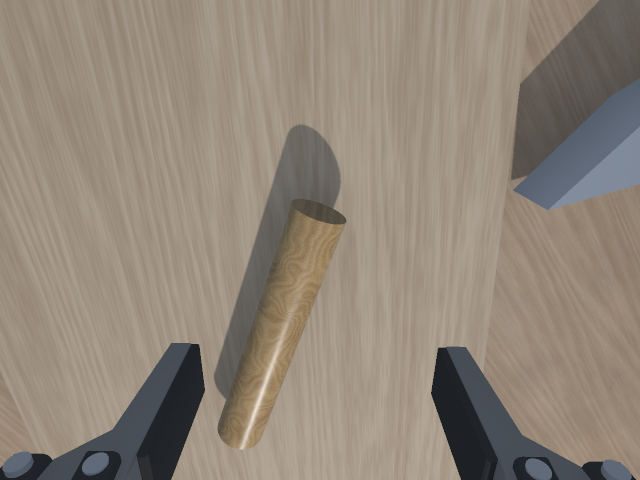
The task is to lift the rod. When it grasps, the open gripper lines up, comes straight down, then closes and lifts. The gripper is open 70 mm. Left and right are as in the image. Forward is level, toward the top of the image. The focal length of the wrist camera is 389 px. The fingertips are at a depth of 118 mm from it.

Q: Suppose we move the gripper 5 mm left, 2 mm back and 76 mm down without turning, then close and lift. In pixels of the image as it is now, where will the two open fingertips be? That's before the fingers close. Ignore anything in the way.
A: (237, 263) and (381, 265)

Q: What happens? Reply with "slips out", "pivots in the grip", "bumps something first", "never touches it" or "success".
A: success

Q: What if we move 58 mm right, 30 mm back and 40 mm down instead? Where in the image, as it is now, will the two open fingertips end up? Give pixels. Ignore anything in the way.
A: (373, 360) and (538, 362)

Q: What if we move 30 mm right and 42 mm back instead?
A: (305, 464) and (508, 467)

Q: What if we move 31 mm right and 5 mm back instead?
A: (304, 380) and (532, 383)

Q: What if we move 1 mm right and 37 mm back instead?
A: (217, 455) and (423, 458)

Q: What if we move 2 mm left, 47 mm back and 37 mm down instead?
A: (234, 396) and (395, 398)

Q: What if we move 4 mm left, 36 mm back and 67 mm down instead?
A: (241, 333) and (381, 335)

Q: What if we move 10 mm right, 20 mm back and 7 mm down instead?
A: (245, 401) and (452, 404)

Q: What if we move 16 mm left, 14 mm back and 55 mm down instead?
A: (206, 310) and (362, 312)
